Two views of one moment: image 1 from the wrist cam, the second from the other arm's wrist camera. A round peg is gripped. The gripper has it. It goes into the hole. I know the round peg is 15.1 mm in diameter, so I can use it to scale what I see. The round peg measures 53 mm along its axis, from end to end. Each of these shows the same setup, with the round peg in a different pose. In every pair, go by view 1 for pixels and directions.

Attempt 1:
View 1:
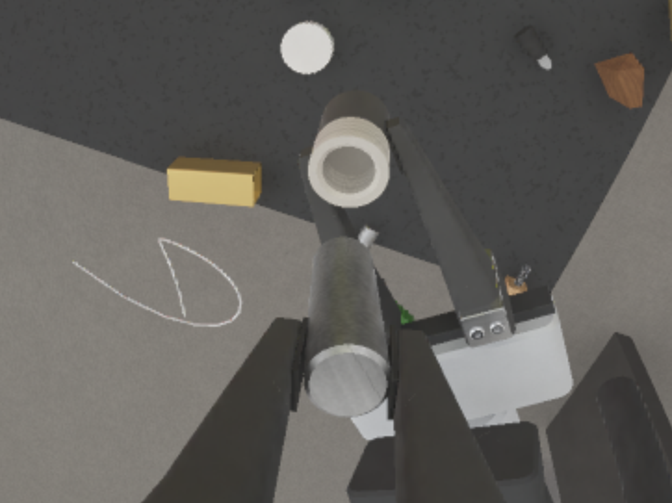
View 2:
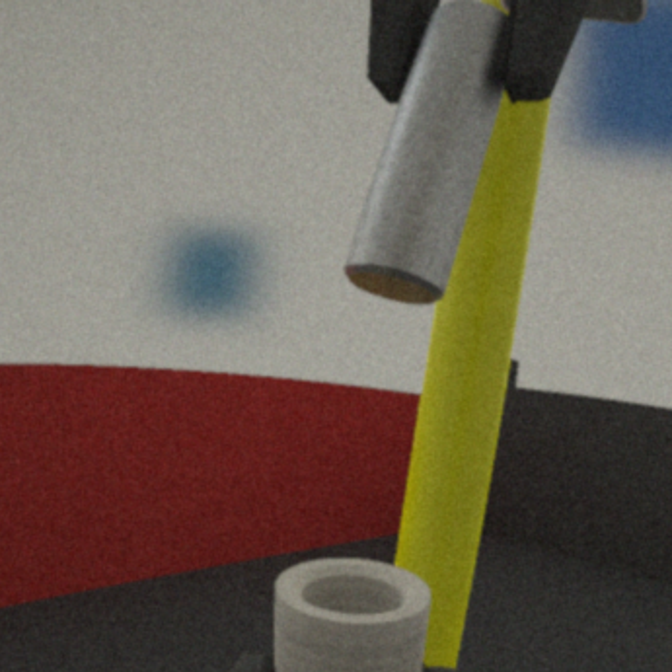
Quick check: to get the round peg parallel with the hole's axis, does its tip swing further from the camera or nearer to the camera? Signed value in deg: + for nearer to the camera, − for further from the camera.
15

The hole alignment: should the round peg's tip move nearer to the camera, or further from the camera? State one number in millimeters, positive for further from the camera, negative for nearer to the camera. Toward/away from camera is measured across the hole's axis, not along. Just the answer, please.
0.4

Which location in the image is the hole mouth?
(348, 172)

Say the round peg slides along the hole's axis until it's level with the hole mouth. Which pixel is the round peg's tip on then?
(354, 172)

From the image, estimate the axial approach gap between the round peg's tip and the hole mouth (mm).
47.4 mm

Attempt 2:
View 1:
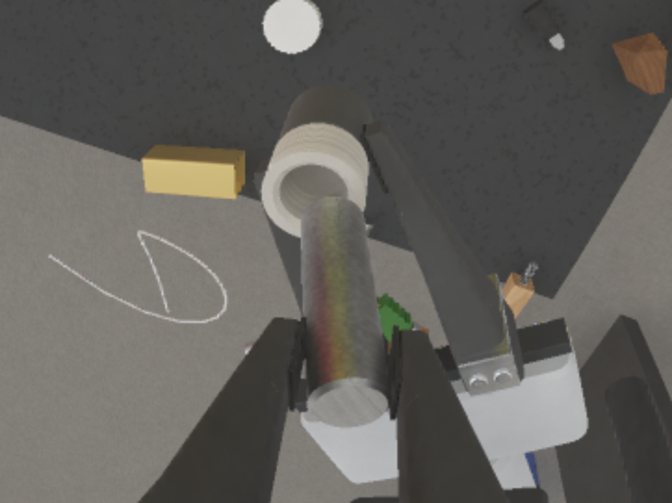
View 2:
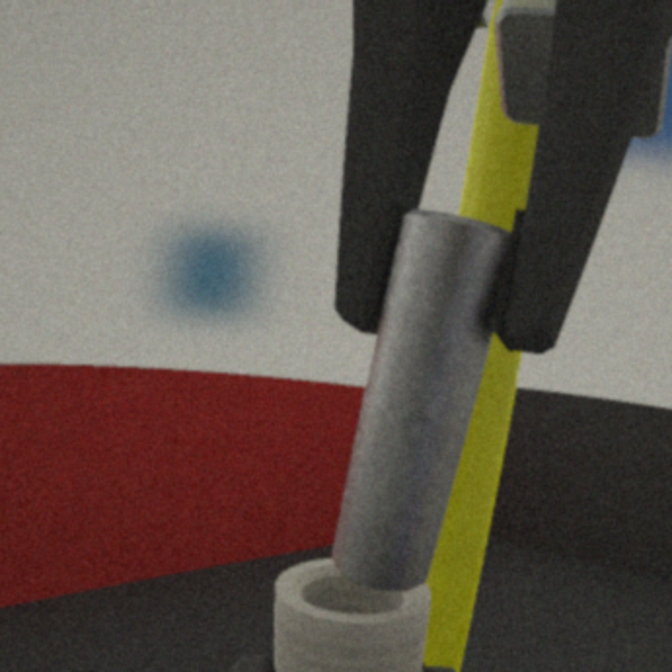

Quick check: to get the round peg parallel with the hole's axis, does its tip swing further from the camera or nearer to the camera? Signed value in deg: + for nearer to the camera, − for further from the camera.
-1

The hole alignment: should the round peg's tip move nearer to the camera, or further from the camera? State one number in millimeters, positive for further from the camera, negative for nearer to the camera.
-1.6

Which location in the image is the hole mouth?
(313, 197)

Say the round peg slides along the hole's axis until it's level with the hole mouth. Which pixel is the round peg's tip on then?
(334, 207)

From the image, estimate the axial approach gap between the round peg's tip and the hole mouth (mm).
5.2 mm
